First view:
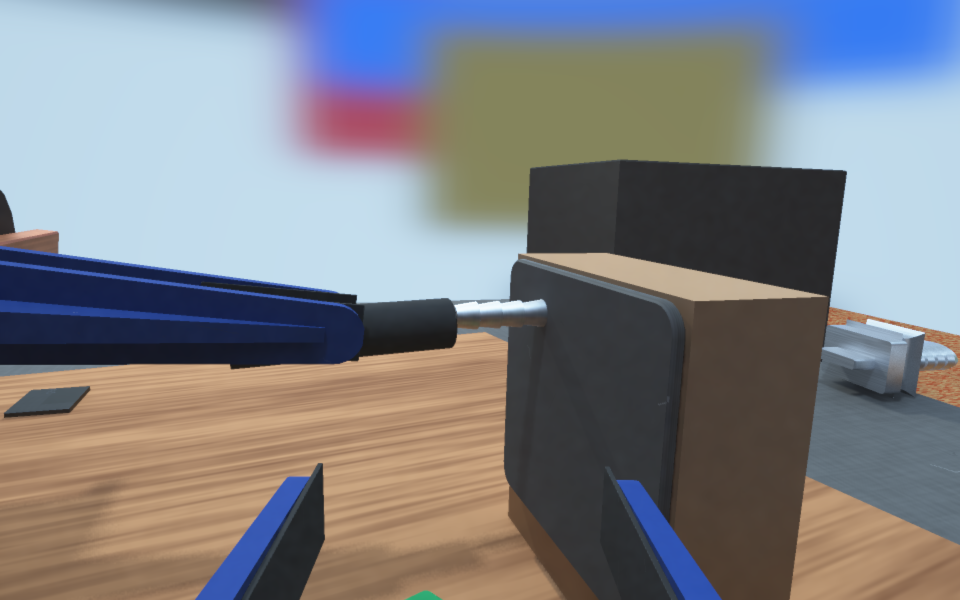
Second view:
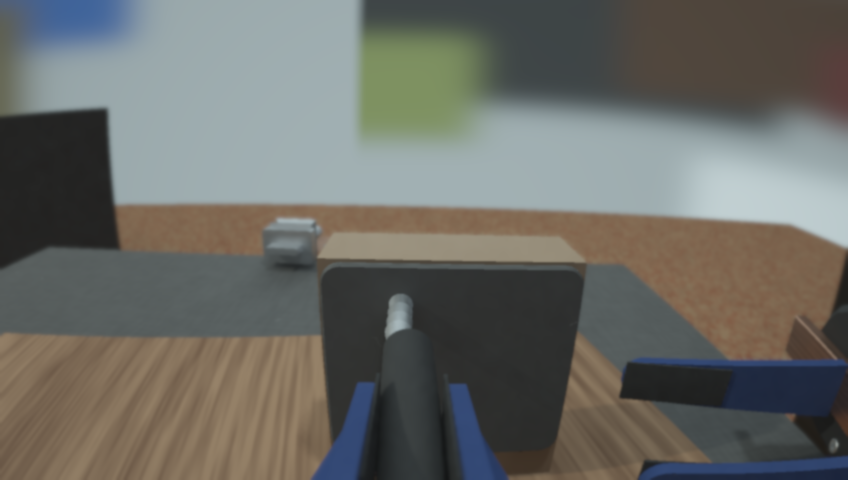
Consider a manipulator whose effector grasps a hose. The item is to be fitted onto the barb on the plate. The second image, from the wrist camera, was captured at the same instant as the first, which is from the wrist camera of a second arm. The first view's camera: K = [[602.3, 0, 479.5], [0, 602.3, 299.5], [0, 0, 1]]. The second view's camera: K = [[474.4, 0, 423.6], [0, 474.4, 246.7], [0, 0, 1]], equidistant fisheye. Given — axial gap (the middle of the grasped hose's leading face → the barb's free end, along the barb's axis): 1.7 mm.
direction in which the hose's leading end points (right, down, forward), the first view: [0.94, -0.07, 0.33]
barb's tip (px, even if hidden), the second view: (398, 342)
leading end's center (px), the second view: (408, 349)
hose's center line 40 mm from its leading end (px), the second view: (411, 468)

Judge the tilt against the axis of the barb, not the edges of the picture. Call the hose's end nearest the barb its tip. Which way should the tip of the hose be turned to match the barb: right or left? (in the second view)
Right

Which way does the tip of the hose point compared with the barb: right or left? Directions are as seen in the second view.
Left
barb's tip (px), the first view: (454, 316)

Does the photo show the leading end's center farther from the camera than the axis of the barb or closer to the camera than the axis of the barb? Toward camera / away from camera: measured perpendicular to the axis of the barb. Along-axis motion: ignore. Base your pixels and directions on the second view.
farther

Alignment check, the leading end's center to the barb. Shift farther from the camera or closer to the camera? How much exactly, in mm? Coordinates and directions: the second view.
closer, 0.9 mm
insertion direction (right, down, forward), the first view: [0.95, -0.03, 0.31]
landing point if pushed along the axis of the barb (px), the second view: (408, 346)
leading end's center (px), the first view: (450, 322)
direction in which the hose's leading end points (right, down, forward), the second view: [-0.04, -0.31, 0.95]
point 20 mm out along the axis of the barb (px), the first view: (371, 319)
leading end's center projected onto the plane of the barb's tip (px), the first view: (457, 322)
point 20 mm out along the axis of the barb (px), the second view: (394, 388)

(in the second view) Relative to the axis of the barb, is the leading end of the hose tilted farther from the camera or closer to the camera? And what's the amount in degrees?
closer, 2 degrees

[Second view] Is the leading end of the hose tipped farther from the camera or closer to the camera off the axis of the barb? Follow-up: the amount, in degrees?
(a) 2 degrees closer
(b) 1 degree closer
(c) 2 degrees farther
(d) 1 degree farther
a
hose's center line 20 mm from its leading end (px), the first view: (365, 329)

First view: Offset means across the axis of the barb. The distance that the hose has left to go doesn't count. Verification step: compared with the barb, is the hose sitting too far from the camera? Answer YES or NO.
NO

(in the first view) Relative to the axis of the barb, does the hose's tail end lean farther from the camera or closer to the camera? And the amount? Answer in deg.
closer, 1 degree
